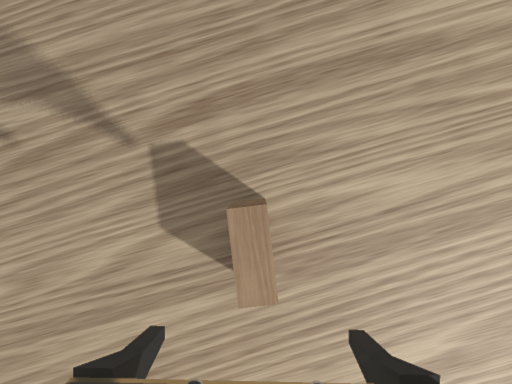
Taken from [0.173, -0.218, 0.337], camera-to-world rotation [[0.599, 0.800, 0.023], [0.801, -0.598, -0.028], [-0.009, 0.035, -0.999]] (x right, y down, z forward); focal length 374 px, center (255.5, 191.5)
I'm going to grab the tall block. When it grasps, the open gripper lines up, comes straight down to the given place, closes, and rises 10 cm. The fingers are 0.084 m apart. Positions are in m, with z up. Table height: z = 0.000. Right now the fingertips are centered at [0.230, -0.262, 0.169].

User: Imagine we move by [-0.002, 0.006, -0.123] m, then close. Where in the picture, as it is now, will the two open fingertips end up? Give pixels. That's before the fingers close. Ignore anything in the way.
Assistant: [209, 261] and [316, 263]

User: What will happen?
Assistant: It's held firmly, and lifts cleanly.
